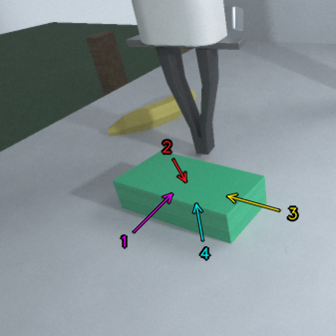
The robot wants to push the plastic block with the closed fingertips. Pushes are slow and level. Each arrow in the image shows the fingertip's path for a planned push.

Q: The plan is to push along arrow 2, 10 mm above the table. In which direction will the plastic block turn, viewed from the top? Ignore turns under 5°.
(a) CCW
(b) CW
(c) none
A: a
